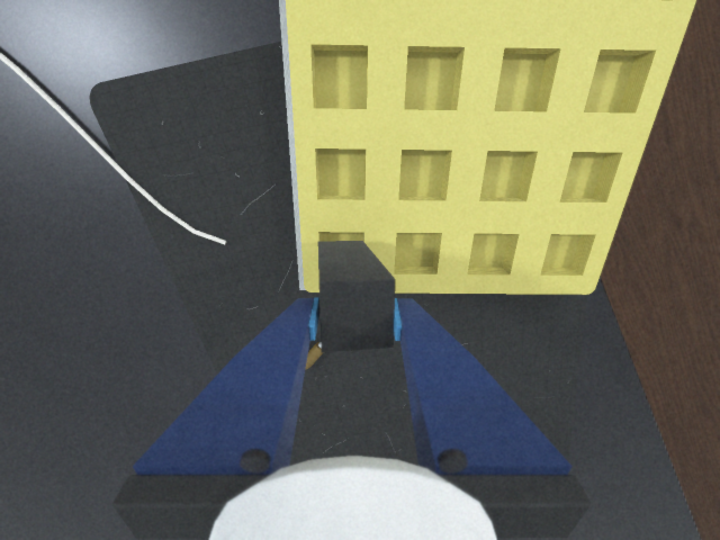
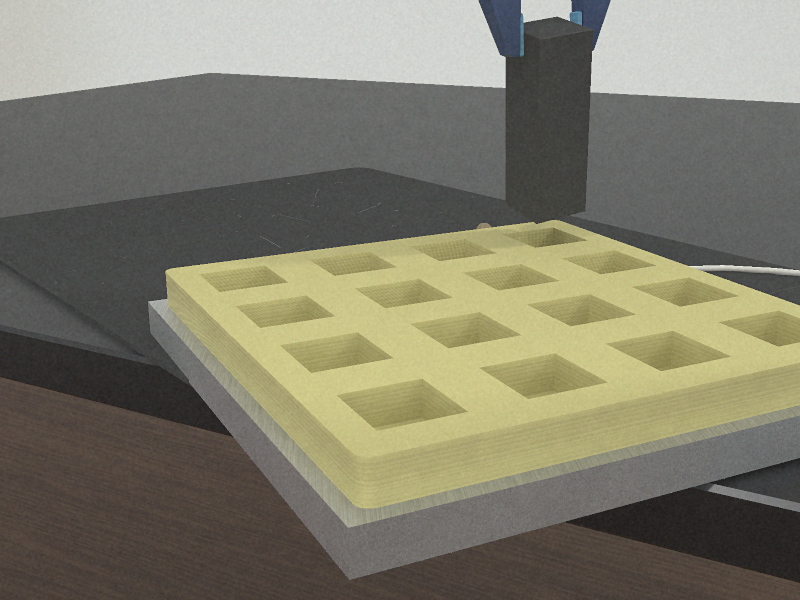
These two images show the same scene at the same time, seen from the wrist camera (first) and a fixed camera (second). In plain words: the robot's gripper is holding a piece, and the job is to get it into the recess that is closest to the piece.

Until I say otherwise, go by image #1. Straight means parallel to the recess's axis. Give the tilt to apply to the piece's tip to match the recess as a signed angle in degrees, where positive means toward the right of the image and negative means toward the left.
+6°
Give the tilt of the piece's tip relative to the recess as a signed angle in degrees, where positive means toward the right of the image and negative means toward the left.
-6°
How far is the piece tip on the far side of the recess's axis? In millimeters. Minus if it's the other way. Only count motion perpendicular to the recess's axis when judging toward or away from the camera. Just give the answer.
+0.5
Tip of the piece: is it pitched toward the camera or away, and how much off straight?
Away, 10°
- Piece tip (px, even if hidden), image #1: (340, 262)
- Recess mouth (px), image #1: (341, 253)
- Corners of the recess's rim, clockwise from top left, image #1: (318, 231), (364, 232), (363, 273), (320, 273)
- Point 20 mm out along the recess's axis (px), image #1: (340, 265)
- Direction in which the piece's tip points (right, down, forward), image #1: [-0.13, -0.25, 0.96]
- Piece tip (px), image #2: (544, 208)
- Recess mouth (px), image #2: (544, 237)
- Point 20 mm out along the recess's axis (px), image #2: (545, 197)
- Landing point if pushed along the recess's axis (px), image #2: (543, 237)
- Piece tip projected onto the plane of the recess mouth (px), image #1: (341, 254)
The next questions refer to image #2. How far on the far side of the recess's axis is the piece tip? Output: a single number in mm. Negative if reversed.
+0.4
